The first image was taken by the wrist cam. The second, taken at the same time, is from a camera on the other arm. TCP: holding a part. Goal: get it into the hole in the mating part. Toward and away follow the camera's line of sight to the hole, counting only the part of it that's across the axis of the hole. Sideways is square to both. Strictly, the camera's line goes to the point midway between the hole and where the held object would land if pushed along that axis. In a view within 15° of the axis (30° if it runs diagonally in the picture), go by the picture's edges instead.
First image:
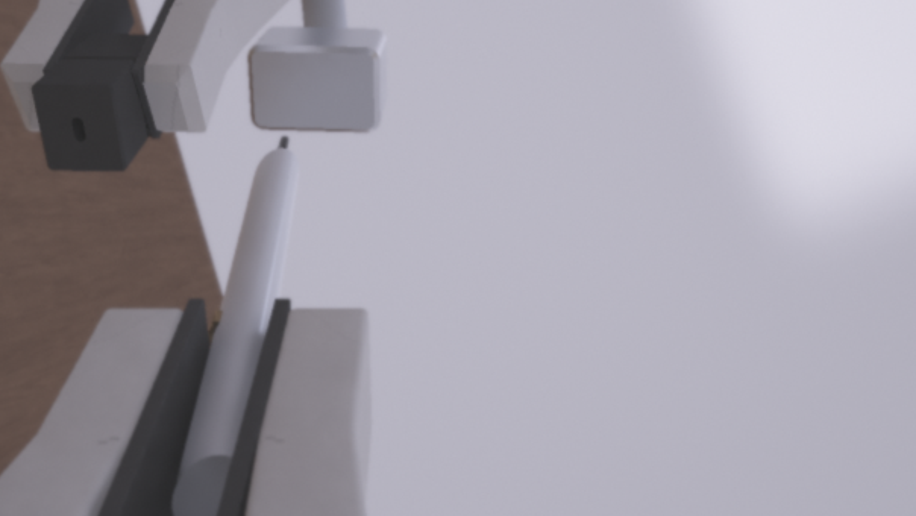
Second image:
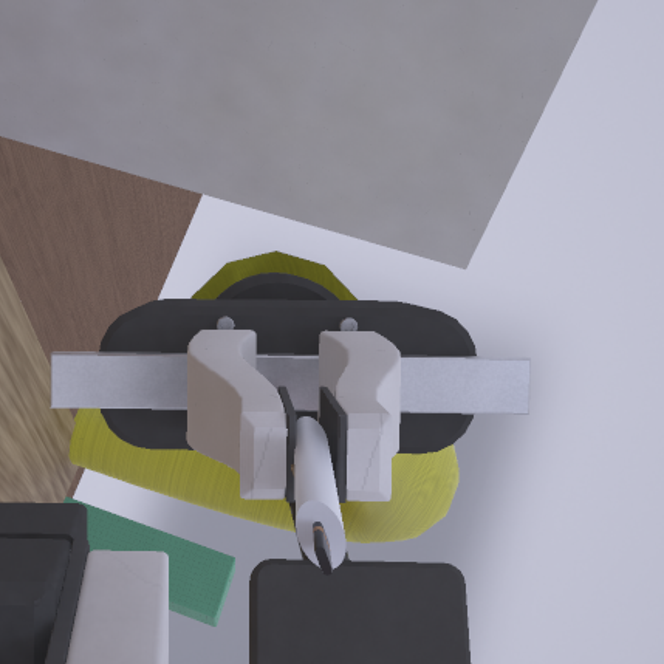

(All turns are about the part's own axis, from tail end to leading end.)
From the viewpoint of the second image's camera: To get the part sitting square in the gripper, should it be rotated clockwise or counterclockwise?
clockwise
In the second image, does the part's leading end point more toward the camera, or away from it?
toward
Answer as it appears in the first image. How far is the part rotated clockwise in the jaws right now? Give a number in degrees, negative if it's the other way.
21.1
